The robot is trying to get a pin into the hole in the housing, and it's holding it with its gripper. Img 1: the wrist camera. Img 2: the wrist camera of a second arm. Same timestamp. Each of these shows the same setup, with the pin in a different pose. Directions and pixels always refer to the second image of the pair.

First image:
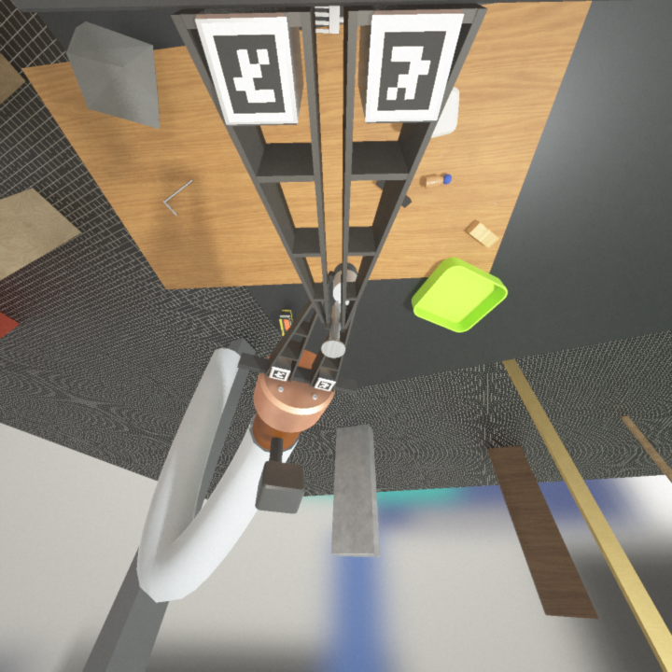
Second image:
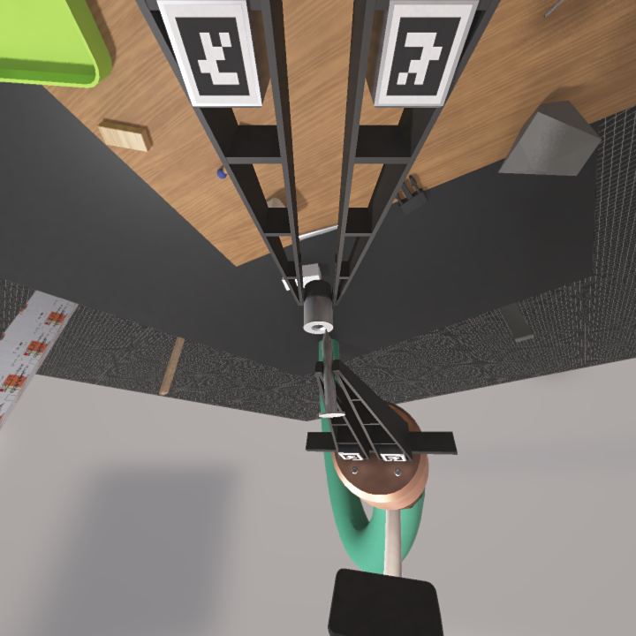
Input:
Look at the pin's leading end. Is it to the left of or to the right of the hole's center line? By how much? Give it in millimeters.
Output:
4.4 mm right
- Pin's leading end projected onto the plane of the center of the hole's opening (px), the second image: (325, 324)
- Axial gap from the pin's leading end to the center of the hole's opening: 3.4 mm

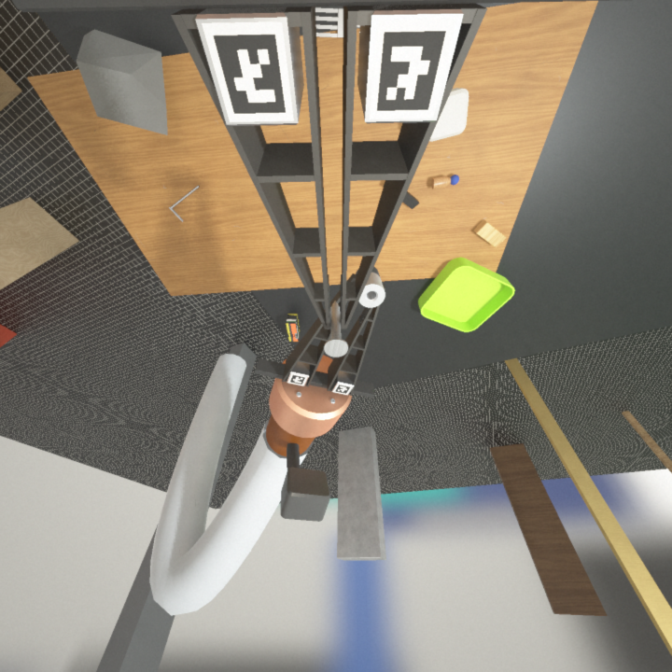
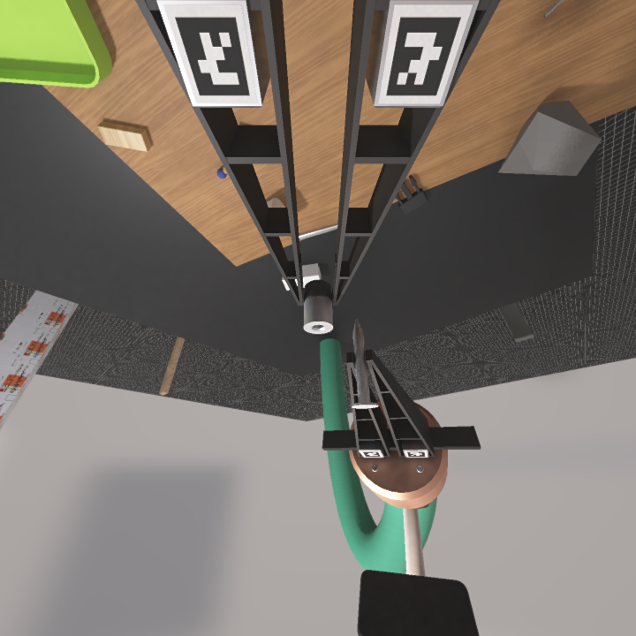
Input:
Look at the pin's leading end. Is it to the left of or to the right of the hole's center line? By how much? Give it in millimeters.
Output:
22.1 mm right
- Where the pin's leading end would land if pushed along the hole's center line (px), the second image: (356, 318)
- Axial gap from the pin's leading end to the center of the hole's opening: 0.2 mm
